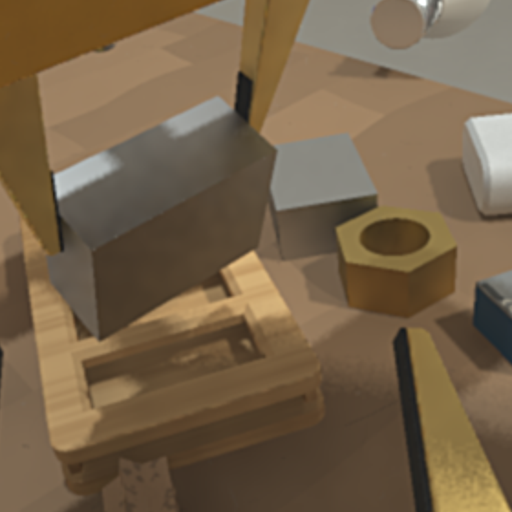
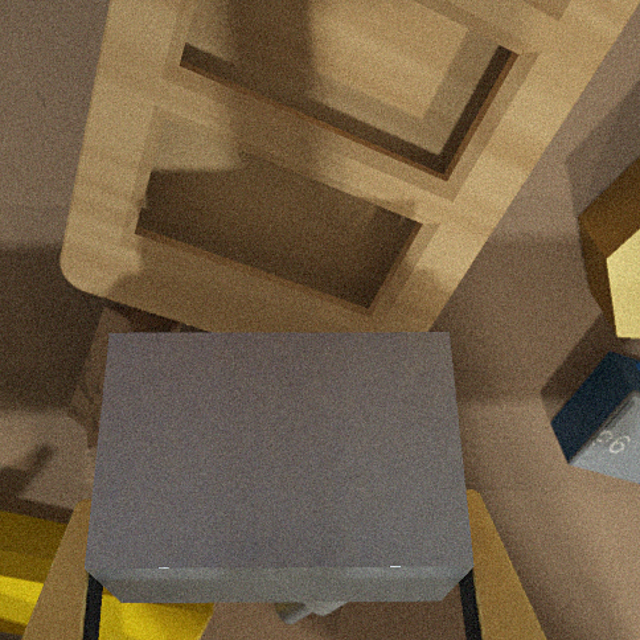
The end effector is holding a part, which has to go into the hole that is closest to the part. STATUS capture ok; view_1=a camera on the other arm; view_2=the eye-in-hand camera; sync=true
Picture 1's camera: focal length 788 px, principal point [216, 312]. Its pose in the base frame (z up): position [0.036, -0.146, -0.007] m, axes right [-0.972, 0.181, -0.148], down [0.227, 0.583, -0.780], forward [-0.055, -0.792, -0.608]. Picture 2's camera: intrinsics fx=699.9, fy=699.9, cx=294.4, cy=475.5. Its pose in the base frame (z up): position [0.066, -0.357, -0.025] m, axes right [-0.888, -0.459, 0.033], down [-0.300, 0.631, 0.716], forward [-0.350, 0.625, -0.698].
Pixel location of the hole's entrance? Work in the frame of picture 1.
[170, 353]
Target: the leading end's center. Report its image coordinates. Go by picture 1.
[157, 264]
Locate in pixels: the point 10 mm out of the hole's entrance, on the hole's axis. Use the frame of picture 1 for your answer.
[162, 324]
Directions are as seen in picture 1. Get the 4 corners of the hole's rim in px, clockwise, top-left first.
[79, 354], [242, 307], [265, 352], [89, 404]
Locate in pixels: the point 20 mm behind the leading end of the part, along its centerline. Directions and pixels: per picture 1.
[158, 208]
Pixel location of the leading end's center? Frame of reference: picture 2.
[280, 370]
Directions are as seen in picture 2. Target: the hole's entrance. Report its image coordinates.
[279, 234]
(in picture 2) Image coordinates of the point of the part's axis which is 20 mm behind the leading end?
[280, 497]
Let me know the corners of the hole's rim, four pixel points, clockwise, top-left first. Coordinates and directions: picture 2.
[163, 123], [425, 229], [371, 323], [132, 239]
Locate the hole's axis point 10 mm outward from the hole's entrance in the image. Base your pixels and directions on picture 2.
[280, 263]
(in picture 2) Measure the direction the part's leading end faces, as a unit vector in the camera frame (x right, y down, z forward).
[-0.01, -0.93, 0.37]
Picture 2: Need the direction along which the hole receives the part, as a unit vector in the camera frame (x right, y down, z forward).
[-0.03, -0.72, 0.70]
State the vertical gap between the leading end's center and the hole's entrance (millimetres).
31.4
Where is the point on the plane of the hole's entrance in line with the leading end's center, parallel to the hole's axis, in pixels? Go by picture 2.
[277, 263]
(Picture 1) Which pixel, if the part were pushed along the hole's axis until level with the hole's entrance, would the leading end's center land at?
[180, 363]
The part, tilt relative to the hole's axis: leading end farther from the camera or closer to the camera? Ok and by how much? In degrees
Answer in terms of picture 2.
22 deg closer
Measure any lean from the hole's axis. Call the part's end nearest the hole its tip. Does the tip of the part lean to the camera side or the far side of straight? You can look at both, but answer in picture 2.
It leans to the camera side, by 22°.
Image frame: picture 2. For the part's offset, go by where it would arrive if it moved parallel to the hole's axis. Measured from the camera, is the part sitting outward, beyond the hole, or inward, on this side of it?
Outward
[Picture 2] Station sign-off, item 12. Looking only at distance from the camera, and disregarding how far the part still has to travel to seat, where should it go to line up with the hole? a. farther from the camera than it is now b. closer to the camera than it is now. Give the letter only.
b
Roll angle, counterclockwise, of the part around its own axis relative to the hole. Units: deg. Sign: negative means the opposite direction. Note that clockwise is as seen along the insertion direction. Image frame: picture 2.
23
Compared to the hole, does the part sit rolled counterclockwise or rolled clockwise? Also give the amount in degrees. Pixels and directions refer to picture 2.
23 deg counterclockwise
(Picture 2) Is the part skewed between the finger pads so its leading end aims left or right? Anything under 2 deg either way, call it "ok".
ok
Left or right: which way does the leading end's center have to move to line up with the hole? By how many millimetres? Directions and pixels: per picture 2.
0.5 mm right
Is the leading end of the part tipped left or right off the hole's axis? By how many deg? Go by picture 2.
2 deg right
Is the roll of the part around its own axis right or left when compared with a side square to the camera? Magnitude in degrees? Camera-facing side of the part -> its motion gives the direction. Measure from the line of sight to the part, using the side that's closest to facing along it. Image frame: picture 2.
1 deg left
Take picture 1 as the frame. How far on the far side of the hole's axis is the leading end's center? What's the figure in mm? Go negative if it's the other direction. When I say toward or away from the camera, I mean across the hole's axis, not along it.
-5.1
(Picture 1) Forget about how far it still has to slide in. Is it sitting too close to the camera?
Yes
